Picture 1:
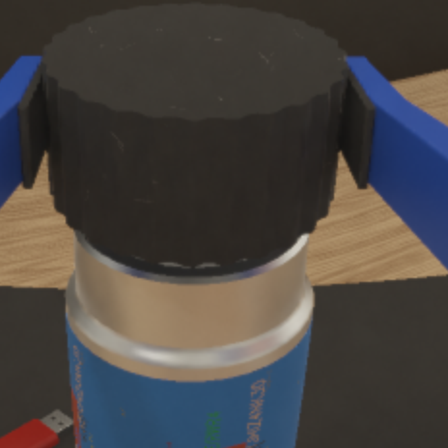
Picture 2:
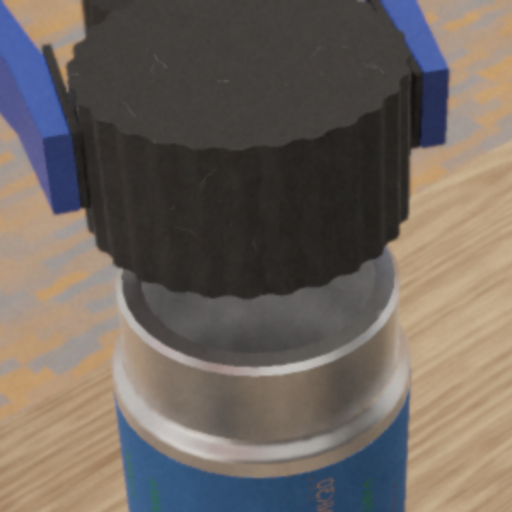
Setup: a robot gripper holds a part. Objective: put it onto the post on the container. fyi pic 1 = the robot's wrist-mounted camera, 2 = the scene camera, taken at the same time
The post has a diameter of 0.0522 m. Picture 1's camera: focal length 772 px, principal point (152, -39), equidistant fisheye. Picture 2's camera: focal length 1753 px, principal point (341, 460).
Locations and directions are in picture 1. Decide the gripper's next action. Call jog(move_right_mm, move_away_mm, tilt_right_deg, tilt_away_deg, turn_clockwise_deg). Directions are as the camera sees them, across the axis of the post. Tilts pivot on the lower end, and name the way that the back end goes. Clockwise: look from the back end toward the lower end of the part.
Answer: jog(0.0, 6.3, 0, 5, 0)

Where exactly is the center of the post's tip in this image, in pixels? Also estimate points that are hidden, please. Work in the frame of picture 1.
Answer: (191, 214)

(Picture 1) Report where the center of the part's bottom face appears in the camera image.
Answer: (192, 180)

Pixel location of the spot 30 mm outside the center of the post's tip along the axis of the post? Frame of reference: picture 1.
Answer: (194, 87)

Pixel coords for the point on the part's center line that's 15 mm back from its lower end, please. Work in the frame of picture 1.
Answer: (193, 116)

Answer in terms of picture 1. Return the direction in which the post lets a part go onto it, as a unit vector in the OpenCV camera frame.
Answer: [0.00, 0.98, 0.19]

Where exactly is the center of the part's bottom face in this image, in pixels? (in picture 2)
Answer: (248, 202)

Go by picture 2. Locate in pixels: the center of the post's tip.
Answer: (258, 274)

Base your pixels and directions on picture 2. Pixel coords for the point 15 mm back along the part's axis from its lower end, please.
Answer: (243, 130)

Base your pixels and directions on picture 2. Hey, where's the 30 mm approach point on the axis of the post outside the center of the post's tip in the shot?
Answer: (252, 138)

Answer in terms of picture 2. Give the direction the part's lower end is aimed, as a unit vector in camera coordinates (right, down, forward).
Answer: [0.02, 0.75, 0.67]

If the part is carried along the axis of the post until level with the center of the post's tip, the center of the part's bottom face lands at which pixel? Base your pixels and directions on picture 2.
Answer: (250, 253)

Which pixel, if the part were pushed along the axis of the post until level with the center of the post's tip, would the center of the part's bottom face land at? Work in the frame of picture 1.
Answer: (191, 228)
